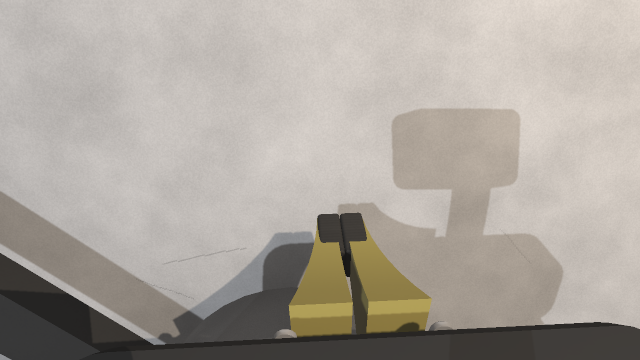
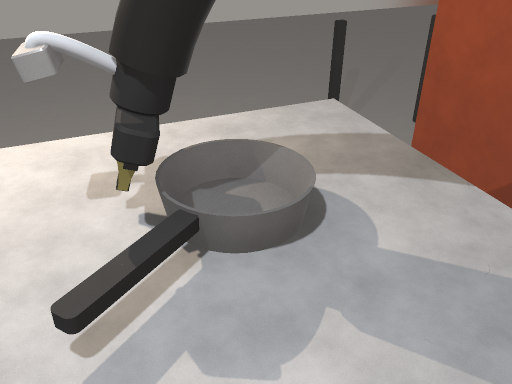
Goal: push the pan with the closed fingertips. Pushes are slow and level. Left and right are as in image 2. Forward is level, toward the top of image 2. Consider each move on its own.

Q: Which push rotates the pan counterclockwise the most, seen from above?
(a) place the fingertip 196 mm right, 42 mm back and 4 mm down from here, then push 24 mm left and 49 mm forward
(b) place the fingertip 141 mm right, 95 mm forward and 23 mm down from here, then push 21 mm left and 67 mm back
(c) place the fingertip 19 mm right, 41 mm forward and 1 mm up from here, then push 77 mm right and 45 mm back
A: (a)

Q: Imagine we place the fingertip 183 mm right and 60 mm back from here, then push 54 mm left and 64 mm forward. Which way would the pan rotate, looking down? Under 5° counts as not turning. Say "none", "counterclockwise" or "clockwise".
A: counterclockwise

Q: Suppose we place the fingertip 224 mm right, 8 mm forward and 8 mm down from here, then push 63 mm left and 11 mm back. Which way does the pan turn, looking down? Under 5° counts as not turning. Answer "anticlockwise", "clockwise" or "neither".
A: neither
